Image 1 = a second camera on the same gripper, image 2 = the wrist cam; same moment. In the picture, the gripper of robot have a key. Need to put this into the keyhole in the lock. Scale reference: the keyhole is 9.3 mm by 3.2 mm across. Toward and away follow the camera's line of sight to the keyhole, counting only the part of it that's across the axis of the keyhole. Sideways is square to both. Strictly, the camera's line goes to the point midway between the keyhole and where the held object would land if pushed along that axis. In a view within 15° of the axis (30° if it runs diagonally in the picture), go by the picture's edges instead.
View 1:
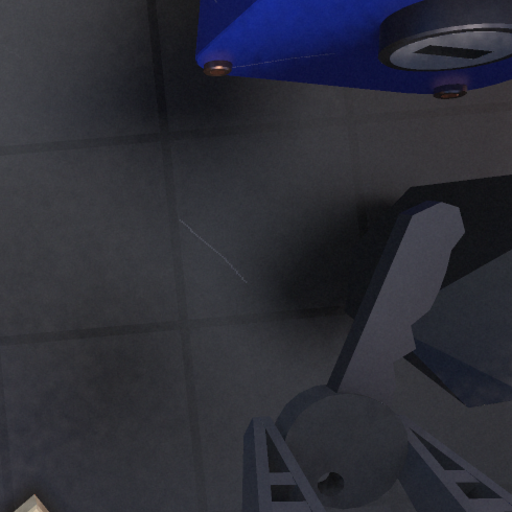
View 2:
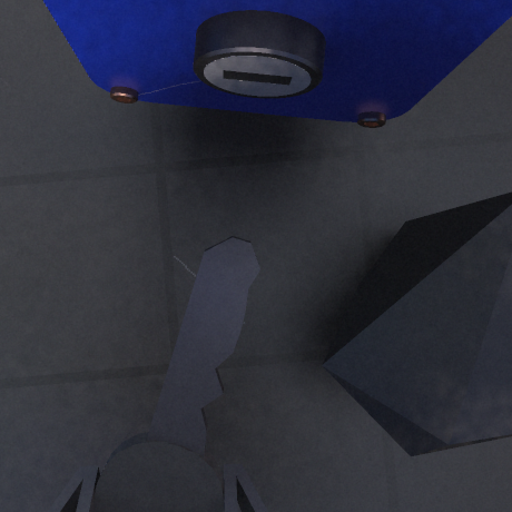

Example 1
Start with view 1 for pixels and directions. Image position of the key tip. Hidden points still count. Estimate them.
(442, 203)
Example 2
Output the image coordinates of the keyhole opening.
(452, 51)
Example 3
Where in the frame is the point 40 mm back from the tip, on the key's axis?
(336, 449)
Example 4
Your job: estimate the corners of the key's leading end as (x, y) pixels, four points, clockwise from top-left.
(427, 200), (441, 201), (458, 207), (443, 205)
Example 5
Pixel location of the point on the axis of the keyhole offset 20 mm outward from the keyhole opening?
(443, 187)
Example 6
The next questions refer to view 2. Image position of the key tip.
(241, 239)
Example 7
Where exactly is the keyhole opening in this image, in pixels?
(256, 77)
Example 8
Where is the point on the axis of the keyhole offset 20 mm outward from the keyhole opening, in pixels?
(242, 222)
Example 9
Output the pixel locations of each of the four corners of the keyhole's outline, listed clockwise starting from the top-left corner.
(223, 69), (292, 76), (289, 85), (222, 78)
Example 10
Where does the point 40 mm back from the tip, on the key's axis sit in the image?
(158, 501)
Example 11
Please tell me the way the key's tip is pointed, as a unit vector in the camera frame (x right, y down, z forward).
[0.30, -0.95, -0.14]
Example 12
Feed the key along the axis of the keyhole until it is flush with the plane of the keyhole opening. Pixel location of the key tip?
(257, 77)
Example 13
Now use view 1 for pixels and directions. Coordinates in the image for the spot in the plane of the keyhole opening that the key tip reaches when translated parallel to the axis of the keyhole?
(453, 52)
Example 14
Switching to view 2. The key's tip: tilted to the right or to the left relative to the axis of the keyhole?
right
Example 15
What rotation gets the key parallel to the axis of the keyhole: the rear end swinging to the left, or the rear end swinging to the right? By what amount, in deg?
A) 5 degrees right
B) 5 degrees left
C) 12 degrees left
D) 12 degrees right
D
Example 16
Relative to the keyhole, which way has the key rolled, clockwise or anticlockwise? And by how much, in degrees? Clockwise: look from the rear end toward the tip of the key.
0 degrees
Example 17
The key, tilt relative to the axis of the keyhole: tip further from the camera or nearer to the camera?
nearer
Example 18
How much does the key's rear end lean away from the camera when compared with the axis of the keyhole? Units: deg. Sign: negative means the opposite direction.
10
